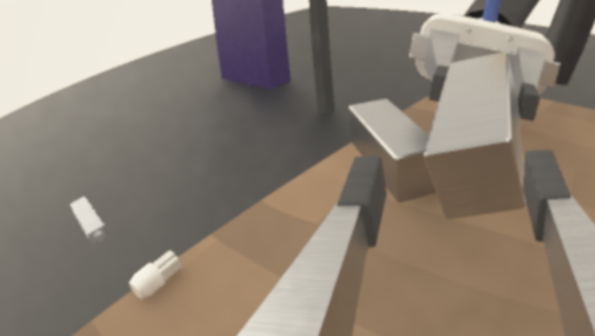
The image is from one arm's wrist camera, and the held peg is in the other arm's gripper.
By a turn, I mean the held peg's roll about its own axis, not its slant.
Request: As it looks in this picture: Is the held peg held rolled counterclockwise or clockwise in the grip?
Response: counterclockwise

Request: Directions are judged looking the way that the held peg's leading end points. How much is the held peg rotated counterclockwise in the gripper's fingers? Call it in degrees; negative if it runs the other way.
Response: -25

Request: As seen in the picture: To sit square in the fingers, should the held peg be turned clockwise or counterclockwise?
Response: clockwise

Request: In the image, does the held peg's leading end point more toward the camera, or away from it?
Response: toward

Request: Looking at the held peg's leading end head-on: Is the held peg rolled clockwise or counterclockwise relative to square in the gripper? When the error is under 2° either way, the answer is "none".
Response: counterclockwise
